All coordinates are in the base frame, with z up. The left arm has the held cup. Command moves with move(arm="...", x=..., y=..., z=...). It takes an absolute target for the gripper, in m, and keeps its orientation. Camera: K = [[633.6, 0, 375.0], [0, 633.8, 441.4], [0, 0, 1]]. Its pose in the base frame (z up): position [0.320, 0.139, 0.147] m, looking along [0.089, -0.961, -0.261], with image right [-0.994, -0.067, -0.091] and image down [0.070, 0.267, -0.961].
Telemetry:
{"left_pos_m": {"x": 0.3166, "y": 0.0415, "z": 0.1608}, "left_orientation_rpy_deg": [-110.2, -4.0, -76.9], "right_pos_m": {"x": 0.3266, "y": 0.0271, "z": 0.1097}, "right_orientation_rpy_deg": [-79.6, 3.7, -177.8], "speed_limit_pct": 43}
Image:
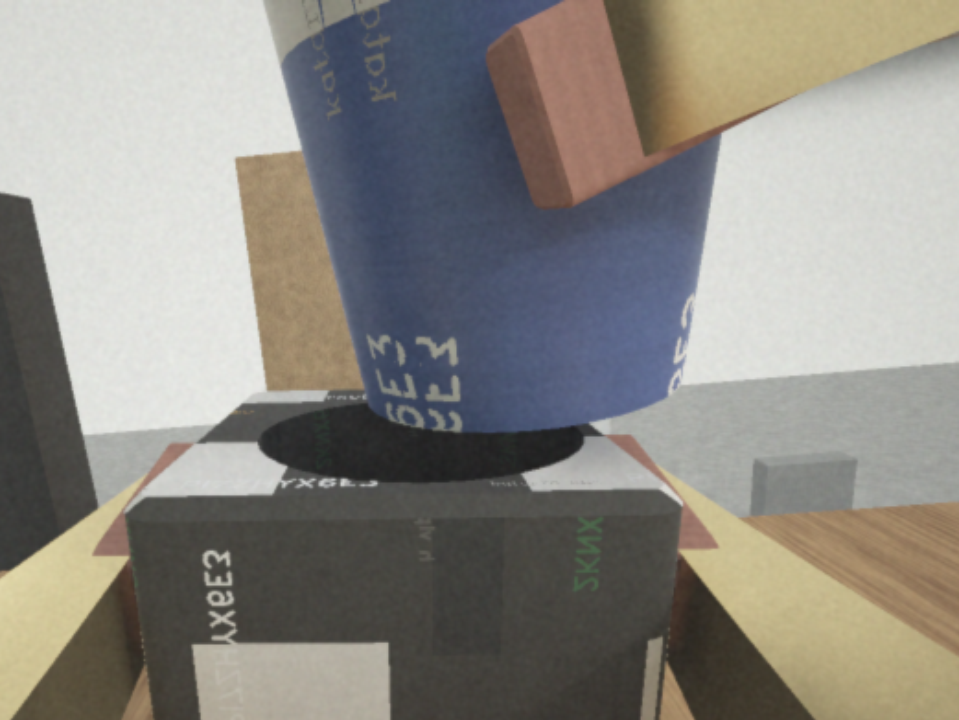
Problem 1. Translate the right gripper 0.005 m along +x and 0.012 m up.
move(arm="right", x=0.3316, y=0.0271, z=0.1217)
